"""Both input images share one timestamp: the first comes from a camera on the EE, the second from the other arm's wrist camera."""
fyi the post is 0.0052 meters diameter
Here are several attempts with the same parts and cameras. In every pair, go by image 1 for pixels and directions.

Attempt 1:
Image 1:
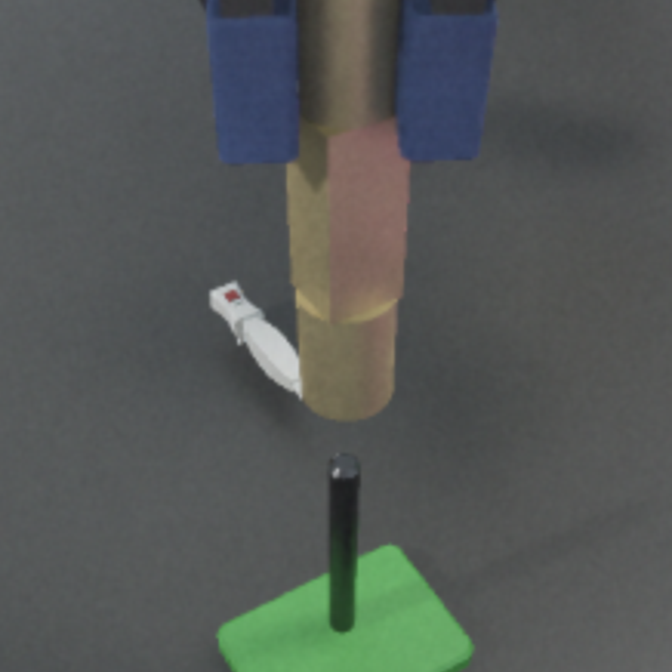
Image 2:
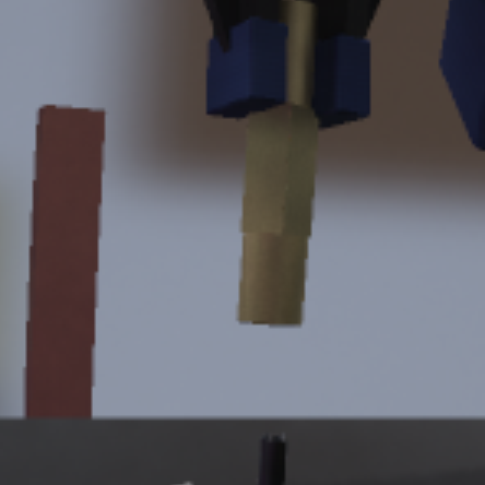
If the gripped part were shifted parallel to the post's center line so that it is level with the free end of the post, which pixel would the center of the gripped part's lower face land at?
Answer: (344, 484)
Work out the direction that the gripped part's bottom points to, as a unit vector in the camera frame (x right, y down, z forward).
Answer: [0.01, 0.67, 0.74]

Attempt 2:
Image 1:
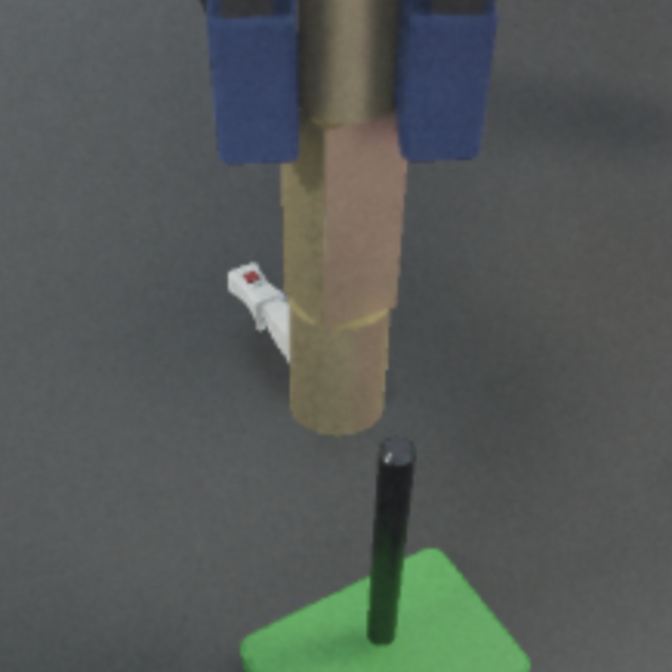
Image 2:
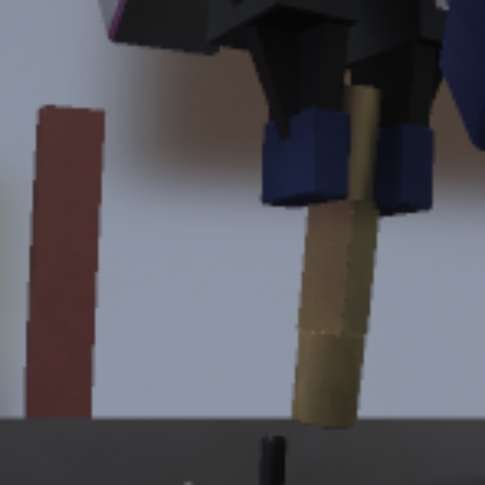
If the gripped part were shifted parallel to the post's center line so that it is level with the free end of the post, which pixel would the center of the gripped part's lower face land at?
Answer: (336, 422)
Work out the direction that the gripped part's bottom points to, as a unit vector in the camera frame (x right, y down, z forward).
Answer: [-0.02, 0.73, 0.68]

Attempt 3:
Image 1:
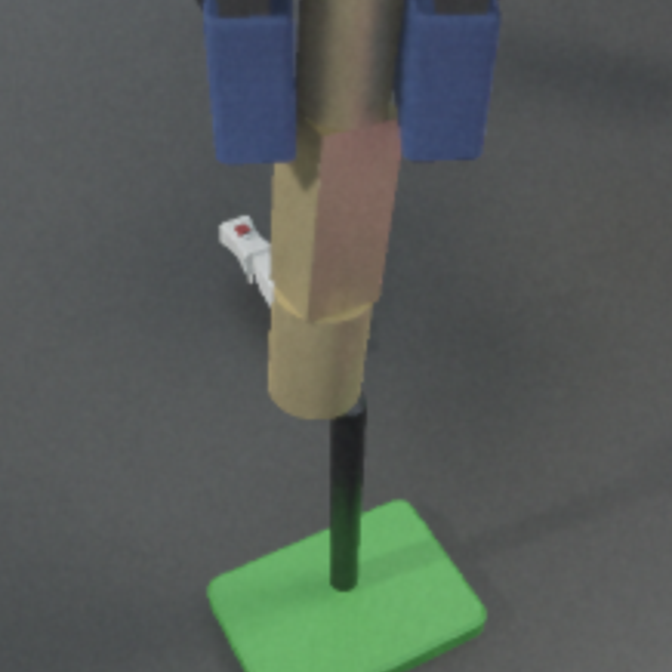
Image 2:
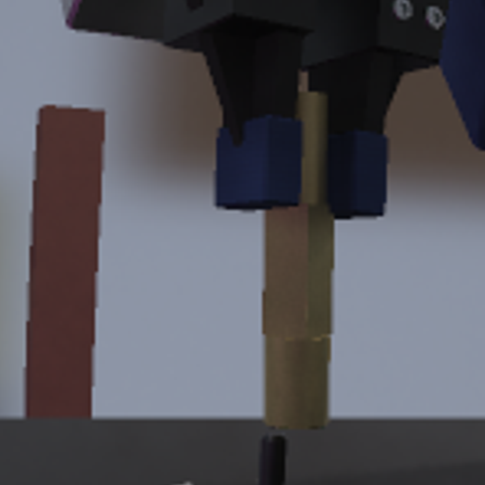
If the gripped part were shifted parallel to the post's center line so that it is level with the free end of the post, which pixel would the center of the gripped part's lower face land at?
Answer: (314, 398)
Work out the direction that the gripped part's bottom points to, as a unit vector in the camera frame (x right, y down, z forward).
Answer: [-0.08, 0.67, 0.74]
